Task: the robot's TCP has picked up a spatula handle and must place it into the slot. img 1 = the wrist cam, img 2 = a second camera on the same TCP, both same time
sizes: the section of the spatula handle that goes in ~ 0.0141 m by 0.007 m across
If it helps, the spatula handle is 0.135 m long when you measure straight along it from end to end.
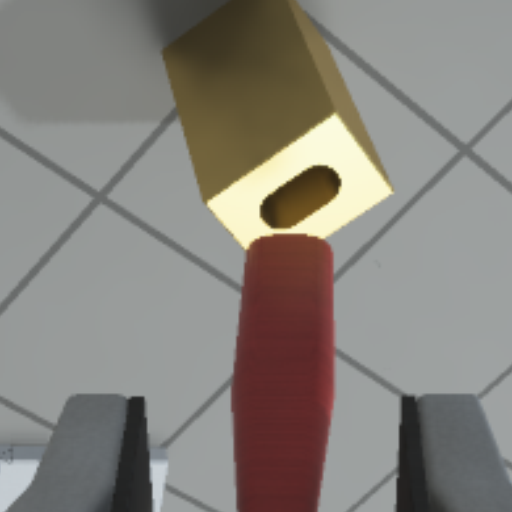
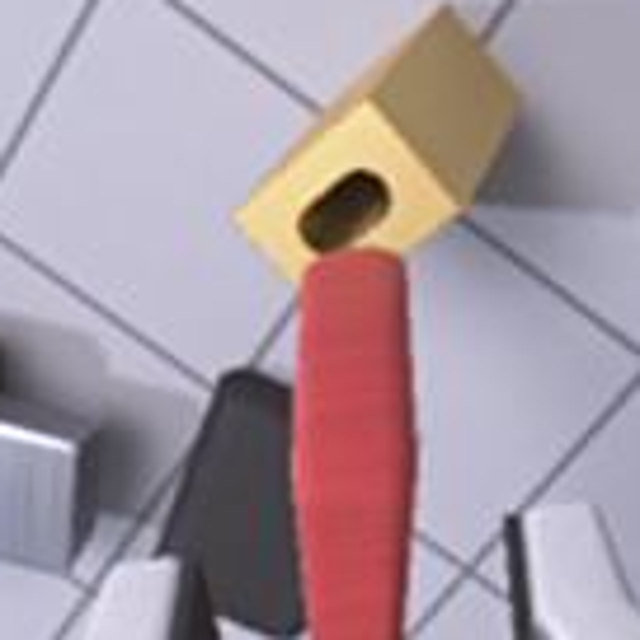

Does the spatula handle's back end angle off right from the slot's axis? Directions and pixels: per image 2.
Yes
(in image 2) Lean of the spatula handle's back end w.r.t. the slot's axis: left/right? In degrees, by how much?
Right, 13°
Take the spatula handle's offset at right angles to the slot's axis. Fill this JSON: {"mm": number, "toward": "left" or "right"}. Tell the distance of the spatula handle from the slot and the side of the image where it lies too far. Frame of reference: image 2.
{"mm": 5.2, "toward": "right"}
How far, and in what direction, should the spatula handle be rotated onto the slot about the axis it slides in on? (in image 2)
33 degrees counterclockwise
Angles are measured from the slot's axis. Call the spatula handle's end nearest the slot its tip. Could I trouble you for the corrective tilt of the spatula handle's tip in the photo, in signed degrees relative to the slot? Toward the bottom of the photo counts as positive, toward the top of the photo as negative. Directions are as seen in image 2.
+7°
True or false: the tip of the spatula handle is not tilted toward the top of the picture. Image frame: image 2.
False
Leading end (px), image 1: (289, 245)
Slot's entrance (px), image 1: (300, 197)
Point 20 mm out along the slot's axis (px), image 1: (324, 263)
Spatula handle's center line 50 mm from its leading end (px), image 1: (282, 404)
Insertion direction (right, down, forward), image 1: [-0.19, -0.67, 0.71]
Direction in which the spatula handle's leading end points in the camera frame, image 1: [0.02, -0.56, 0.83]
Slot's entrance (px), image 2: (344, 213)
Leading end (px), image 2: (353, 262)
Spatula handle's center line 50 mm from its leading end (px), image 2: (355, 481)
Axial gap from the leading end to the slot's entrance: 16.1 mm
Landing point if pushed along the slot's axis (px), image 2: (380, 221)
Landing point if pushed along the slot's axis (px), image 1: (271, 192)
